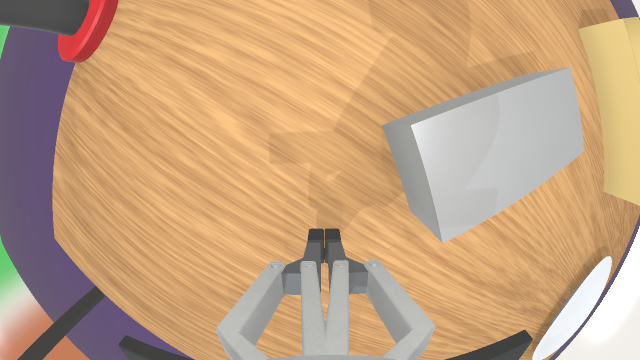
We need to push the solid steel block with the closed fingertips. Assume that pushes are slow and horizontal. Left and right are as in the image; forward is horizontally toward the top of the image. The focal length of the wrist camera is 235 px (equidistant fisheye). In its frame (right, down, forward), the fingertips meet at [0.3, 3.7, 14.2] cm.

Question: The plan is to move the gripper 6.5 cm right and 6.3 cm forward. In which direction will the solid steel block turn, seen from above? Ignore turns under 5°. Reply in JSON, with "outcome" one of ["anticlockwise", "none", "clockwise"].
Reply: {"outcome": "clockwise"}
